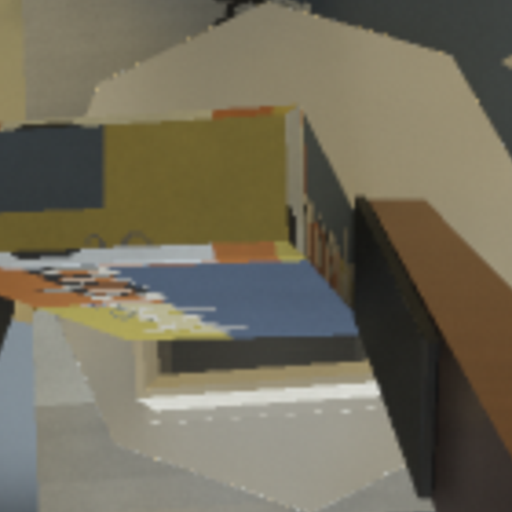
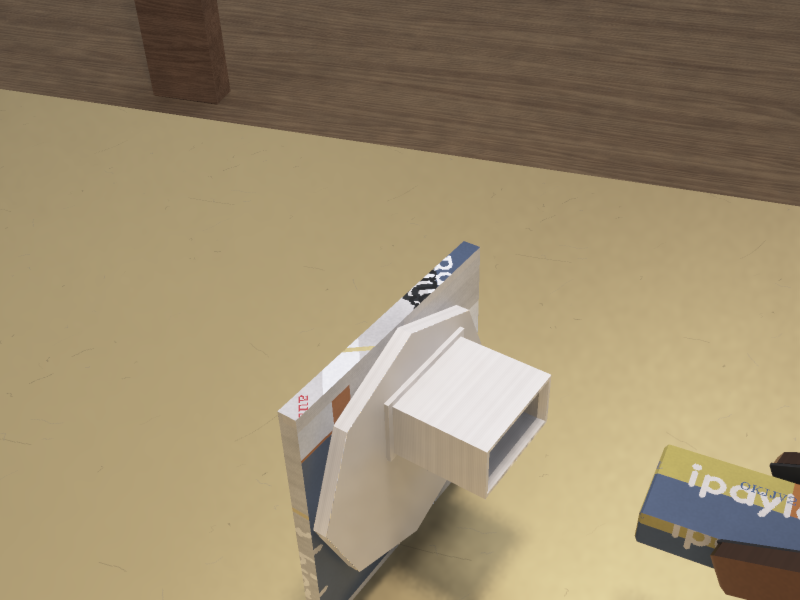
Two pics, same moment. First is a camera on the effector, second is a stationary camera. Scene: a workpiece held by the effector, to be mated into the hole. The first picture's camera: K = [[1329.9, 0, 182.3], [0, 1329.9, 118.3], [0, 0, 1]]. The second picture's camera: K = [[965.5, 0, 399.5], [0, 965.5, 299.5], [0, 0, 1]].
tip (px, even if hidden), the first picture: (248, 290)
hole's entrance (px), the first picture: (259, 320)
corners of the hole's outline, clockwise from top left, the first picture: (152, 282), (360, 267), (369, 359), (157, 374)
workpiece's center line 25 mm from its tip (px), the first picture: (205, 258)
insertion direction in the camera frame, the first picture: [0.07, 0.27, 0.96]
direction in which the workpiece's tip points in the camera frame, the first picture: [0.22, 0.25, 0.94]
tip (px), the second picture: (649, 490)
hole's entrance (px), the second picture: (518, 435)
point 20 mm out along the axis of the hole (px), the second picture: (580, 464)
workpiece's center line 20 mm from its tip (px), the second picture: (723, 514)
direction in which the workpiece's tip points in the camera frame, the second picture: [-0.90, -0.26, 0.36]
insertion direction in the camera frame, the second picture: [-0.82, -0.34, 0.46]
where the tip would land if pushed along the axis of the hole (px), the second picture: (520, 430)
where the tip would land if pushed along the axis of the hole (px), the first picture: (253, 329)

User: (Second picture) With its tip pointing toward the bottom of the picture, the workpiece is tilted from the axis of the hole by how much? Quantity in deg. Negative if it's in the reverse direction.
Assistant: 6.7

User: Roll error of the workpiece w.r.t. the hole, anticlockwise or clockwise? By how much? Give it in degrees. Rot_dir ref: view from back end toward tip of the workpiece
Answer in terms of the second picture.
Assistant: 3.6° clockwise

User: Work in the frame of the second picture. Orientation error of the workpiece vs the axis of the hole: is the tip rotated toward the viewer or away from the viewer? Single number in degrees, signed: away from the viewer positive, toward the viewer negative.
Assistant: -5.5

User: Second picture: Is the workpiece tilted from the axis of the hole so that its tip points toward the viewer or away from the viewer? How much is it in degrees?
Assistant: 5.5° toward
